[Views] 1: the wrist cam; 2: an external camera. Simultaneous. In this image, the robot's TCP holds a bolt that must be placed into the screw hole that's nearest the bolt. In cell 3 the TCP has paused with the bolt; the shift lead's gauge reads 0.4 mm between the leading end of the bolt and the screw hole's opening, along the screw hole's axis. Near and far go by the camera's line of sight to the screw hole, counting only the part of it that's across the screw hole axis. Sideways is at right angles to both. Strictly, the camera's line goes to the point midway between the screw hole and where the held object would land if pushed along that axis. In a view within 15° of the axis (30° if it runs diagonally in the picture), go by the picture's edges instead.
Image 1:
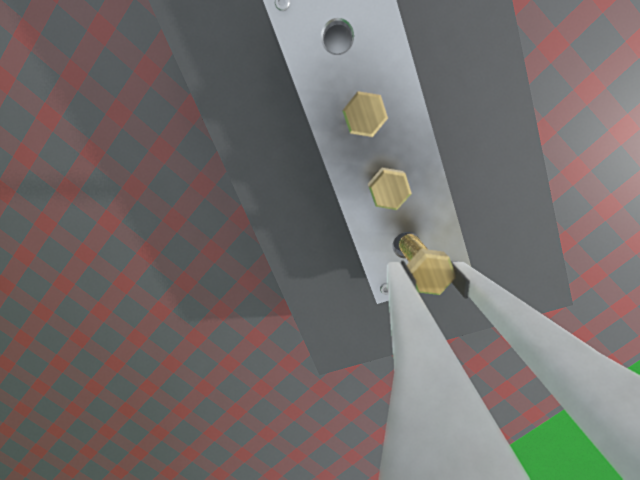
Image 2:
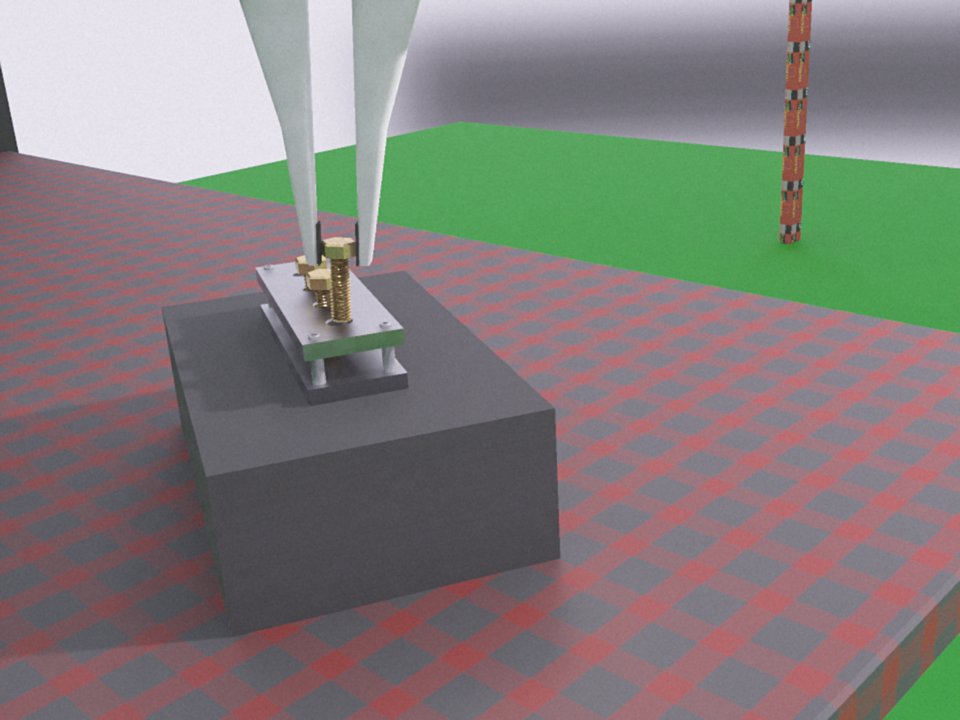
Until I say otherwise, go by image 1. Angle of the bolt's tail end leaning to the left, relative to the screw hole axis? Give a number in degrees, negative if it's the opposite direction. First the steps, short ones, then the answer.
Tip at (409, 243)
30 mm back along its center line: (431, 273)
If it were straight, that would be at (425, 276)
The difference has a component of 7.3 px to the right
At about 3.39 px/mm, that's 7.3 / 3.39 = 2.2 mm
Its tail end leans asin(2.2 / 30) = 4° that way, so its tip points to the left
So: -4
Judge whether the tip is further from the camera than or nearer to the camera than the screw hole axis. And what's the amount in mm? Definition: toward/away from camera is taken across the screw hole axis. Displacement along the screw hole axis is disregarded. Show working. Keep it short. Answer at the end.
Image 1: tip at (409, 243), screw hole at (406, 245)
Image 2: tip at (341, 319), screw hole at (339, 321)
Let g be the gap along the axis, d the offset away from image 1's camera, and s the offset to the right in image 1
s ≈ 1.1 mm
In image 1 it looks -0.3 mm out along the axis: 0.37 g + 0.93 d - 0.01 s = -0.3
In image 2 it looks 0.6 mm out along the axis: 0.95 g - 0.3 d + 0.09 s = 0.6
Solving: g = 0.4 mm, d = -0.5 mm
So: nearer, 0.5 mm
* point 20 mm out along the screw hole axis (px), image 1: (416, 266)
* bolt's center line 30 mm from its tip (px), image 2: (338, 244)
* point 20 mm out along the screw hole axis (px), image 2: (333, 272)
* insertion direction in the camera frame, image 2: [0.06, 0.93, 0.36]
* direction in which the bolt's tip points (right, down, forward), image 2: [-0.01, 0.94, 0.33]
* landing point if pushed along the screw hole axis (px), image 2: (341, 320)
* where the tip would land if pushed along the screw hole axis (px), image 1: (408, 243)
